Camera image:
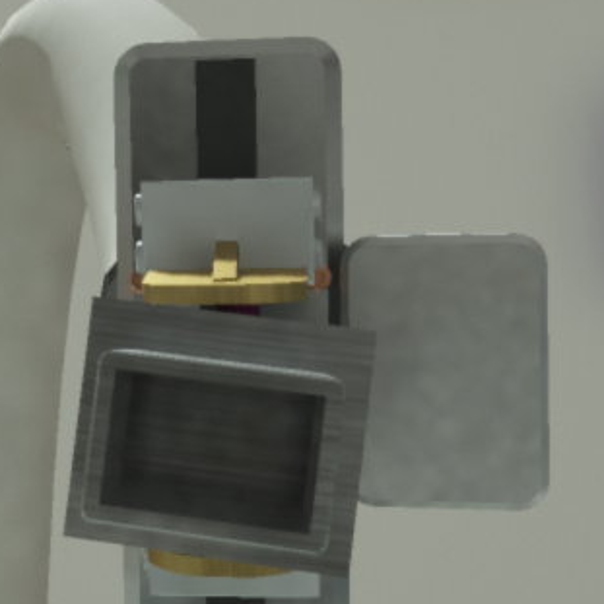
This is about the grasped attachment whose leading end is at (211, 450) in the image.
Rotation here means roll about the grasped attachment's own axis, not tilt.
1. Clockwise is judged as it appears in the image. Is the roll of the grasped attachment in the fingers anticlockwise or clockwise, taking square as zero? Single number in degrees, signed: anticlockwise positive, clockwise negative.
-8

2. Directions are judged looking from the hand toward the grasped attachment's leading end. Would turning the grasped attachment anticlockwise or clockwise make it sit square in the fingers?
clockwise

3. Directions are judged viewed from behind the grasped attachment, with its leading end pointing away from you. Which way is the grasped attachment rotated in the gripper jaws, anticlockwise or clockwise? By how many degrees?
anticlockwise, 8°
